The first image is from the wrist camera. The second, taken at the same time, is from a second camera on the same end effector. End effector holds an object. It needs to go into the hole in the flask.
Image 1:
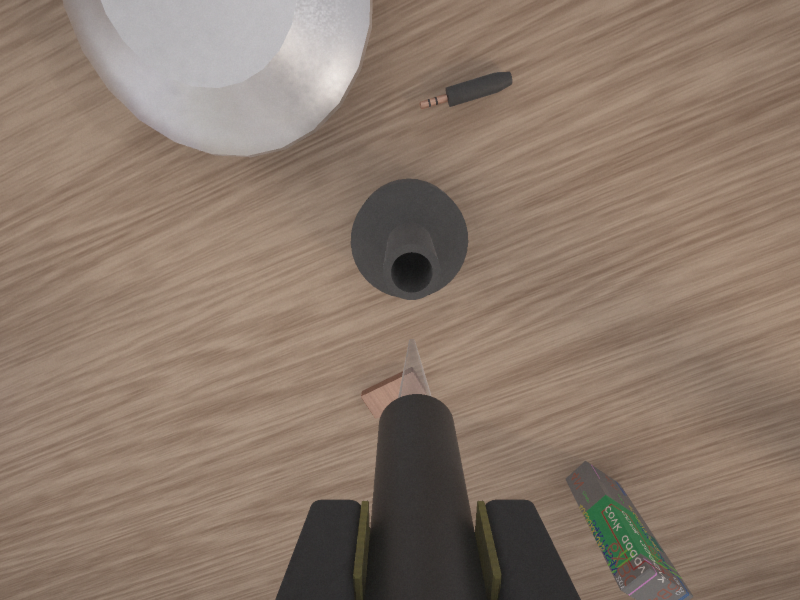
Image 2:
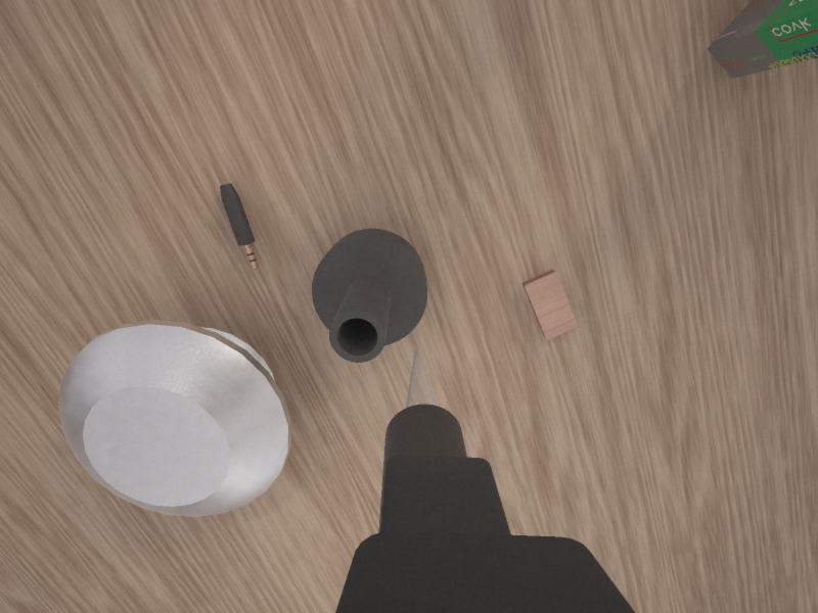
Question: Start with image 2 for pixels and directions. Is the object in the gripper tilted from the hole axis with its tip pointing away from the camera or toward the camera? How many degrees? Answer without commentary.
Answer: 0 degrees
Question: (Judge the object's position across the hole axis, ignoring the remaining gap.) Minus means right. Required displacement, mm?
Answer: 23 mm
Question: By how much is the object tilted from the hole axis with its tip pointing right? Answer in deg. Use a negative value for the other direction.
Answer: -1
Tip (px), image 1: (411, 341)
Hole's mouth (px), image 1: (411, 272)
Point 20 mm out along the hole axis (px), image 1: (413, 289)
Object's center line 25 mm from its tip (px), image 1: (413, 376)
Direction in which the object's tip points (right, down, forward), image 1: [0.00, -0.35, 0.94]
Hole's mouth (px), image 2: (357, 337)
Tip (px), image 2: (418, 352)
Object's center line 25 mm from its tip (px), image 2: (420, 387)
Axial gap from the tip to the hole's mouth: 11 mm
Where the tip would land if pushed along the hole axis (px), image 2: (417, 339)
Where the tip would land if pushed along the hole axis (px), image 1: (411, 329)
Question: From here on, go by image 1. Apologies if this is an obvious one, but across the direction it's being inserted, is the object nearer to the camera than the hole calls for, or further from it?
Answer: further
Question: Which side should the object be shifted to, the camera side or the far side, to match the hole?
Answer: The camera side, 23 mm.
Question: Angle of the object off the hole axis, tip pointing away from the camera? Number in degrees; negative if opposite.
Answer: -1
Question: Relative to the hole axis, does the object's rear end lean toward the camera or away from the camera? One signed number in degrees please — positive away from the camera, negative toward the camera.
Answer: 1
